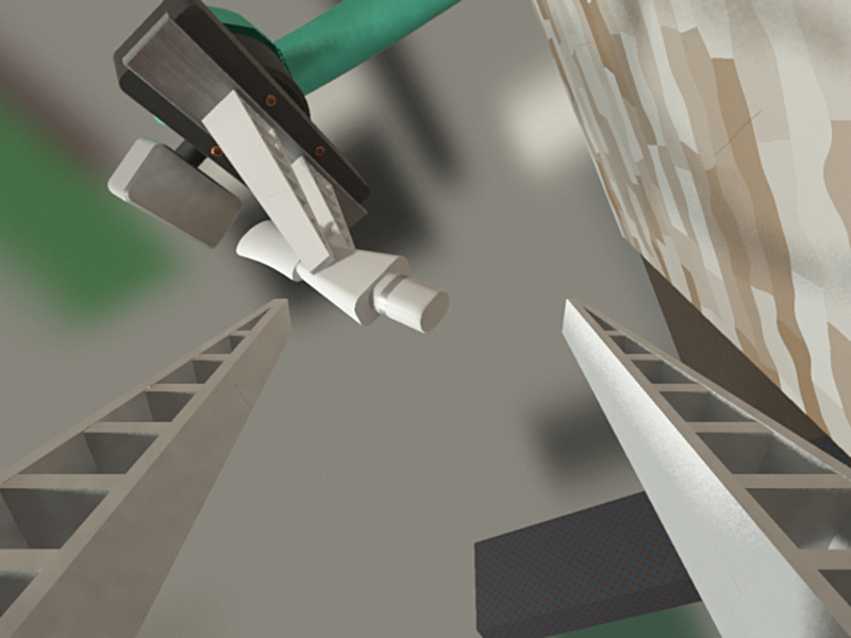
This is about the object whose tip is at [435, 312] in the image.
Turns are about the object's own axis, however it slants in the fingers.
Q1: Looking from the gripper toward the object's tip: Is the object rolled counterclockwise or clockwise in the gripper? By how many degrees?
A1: 20.6° counterclockwise
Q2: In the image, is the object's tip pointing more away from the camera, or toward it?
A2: toward
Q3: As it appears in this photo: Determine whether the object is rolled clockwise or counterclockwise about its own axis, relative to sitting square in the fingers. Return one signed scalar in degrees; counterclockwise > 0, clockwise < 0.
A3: -20.6
